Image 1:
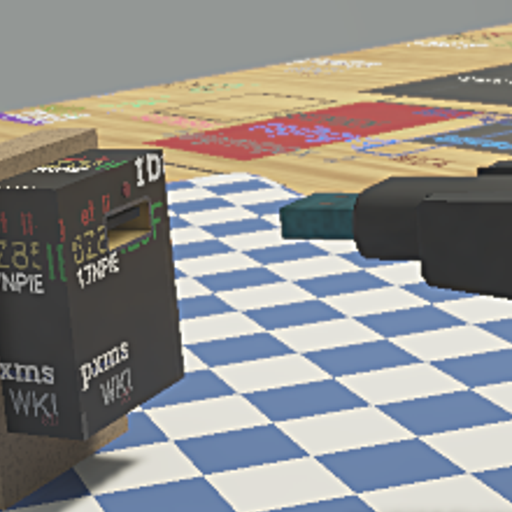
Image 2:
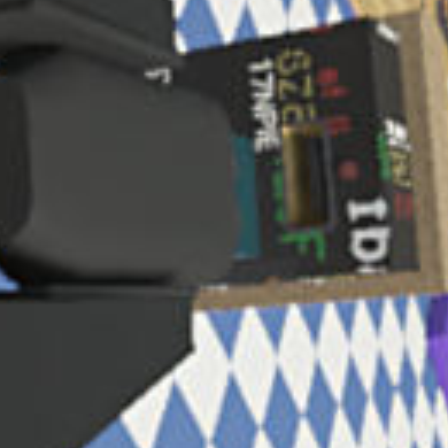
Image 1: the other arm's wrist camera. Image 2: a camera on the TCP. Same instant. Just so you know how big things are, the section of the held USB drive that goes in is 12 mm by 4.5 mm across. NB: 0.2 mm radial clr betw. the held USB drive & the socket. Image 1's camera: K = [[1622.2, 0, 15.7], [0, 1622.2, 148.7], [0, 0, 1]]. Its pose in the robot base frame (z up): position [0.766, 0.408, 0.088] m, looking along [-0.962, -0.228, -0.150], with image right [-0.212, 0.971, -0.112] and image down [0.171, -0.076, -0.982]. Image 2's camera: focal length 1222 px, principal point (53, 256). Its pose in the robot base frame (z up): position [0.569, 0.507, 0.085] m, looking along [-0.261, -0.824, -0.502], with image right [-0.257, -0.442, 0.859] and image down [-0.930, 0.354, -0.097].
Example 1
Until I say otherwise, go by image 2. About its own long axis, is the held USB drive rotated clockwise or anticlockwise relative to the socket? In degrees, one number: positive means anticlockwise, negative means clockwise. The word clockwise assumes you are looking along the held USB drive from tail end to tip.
-1
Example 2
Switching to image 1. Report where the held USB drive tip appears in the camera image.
(297, 215)
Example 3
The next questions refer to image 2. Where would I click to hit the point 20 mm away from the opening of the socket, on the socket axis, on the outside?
(244, 161)
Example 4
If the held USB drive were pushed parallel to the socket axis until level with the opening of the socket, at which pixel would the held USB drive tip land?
(316, 212)
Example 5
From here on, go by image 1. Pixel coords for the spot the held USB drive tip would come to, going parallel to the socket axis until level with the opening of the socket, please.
(143, 212)
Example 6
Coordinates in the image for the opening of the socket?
(128, 224)
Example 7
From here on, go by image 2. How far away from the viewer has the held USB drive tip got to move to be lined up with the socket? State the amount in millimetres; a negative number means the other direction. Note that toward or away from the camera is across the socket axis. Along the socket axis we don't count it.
2.2
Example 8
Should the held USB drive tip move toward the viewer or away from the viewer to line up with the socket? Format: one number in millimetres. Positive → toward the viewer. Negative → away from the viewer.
-2.2
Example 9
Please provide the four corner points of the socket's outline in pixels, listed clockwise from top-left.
(282, 128), (321, 122), (330, 225), (291, 229)
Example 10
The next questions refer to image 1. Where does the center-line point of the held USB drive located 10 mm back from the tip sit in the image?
(363, 216)
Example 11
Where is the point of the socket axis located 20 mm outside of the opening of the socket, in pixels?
(249, 227)
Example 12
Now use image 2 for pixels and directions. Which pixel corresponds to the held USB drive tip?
(236, 199)
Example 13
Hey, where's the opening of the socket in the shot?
(306, 176)
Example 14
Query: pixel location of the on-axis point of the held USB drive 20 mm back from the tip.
(151, 185)
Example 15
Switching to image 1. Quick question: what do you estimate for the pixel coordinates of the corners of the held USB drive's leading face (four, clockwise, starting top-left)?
(277, 207), (313, 191), (316, 222), (280, 239)
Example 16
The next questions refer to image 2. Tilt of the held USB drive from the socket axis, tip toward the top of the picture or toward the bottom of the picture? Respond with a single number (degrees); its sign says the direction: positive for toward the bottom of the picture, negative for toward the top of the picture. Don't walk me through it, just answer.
0
